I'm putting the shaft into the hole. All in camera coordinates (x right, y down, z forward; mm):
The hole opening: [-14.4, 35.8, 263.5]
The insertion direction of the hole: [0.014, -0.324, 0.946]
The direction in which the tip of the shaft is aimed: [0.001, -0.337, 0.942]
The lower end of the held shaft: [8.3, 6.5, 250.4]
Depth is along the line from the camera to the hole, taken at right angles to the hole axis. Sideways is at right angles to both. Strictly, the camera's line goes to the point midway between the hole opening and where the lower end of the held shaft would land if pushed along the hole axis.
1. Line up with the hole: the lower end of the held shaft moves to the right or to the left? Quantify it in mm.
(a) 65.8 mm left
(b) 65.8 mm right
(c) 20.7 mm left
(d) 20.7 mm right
c
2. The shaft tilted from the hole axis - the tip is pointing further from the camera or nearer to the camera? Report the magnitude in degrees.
Nearer, 1 degree
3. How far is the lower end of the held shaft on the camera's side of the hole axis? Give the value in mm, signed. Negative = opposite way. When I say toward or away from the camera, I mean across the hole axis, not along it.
33.3
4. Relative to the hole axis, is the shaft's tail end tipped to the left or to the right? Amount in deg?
Right, 1 degree
